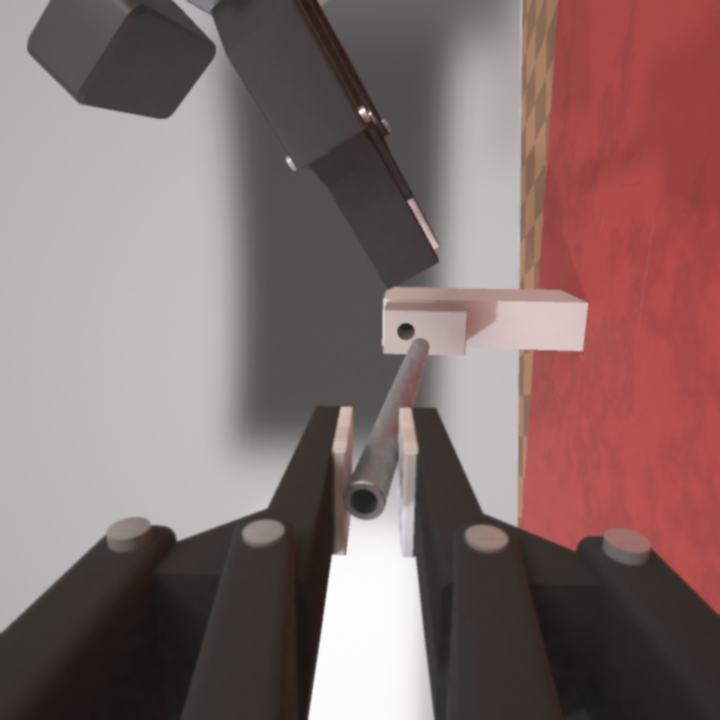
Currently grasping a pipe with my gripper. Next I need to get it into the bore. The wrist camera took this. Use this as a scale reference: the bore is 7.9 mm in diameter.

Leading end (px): [420, 347]
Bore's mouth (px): [406, 331]
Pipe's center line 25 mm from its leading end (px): [413, 364]
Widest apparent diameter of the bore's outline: 18 px
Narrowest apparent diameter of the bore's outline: 17 px
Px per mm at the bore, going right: 2.3
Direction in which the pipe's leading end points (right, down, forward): [0.19, -0.24, 0.95]
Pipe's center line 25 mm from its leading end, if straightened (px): [421, 364]
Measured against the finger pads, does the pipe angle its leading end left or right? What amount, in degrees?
Right, 9 degrees
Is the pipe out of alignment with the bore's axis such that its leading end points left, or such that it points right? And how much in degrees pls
Right, 5 degrees
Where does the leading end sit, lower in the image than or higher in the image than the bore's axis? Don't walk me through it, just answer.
Higher
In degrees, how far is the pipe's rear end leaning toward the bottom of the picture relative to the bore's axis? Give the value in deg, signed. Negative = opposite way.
0
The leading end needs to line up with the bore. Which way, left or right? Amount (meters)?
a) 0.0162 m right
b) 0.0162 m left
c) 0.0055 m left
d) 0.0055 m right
c
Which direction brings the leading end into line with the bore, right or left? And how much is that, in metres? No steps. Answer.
Left, 0.0055 m
